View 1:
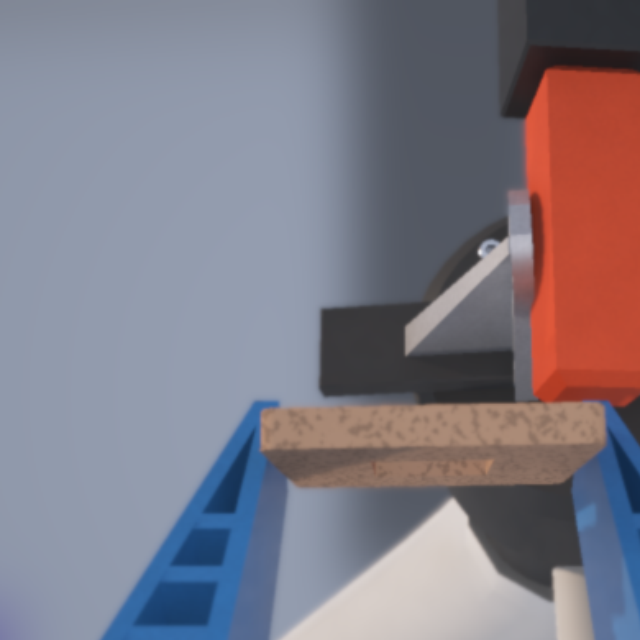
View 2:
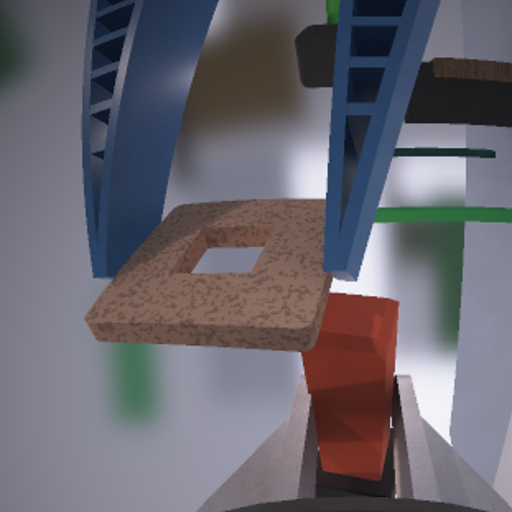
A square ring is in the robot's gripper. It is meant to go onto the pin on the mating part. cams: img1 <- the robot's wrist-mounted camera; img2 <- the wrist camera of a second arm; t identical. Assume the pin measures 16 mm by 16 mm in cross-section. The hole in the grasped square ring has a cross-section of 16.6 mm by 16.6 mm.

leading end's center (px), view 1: (430, 432)
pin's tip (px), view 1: (597, 396)
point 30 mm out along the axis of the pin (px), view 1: (605, 600)
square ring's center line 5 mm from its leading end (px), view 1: (431, 467)
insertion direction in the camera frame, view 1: [0.00, -0.97, 0.23]
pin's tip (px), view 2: (351, 313)
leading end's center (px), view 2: (229, 269)
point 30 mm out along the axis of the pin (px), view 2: (345, 158)
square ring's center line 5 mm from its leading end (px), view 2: (223, 248)
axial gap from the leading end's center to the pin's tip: 6.5 mm
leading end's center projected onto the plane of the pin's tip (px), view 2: (235, 295)
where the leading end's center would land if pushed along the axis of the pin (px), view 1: (430, 389)

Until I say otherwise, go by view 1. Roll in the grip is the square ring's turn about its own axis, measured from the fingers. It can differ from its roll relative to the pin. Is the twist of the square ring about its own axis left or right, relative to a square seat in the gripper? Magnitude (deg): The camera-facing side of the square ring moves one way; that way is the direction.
0°

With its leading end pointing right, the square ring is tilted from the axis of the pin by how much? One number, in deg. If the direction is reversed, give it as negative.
-1

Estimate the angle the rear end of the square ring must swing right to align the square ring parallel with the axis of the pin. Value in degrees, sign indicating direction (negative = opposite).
-1

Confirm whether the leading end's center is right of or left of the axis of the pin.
left

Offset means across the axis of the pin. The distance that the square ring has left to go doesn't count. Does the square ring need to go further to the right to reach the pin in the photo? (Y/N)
Y

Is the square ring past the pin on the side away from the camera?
No

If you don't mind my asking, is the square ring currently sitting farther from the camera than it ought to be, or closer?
closer

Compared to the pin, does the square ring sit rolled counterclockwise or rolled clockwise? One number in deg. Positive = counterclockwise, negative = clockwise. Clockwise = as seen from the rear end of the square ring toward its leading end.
6

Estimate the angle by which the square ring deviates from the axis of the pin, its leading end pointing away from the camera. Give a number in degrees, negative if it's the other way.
-2
